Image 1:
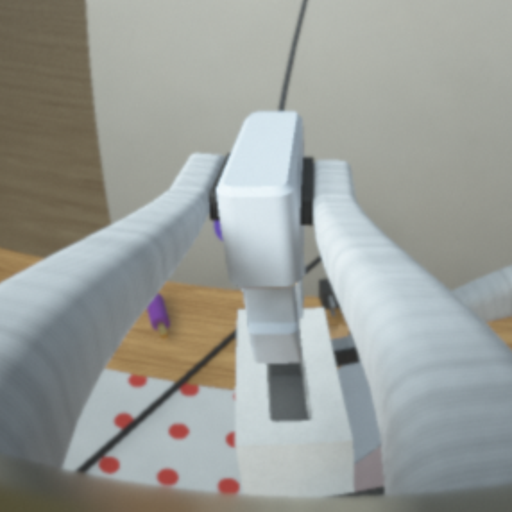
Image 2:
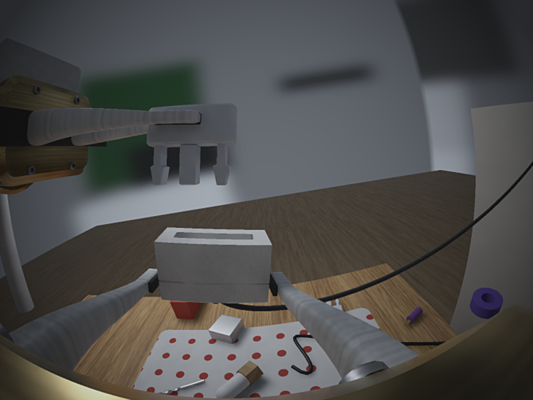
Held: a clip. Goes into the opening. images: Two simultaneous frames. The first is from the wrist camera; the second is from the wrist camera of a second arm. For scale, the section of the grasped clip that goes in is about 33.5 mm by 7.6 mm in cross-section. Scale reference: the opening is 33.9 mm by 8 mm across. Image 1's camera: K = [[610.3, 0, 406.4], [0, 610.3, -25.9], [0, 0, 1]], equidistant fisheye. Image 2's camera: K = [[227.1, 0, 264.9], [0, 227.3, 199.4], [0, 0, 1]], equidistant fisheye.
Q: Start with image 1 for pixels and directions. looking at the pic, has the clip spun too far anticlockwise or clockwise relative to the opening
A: clockwise
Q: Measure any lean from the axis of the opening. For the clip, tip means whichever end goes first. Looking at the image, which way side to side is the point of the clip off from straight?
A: Right
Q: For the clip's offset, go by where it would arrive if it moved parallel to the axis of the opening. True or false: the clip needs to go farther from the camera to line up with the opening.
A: True
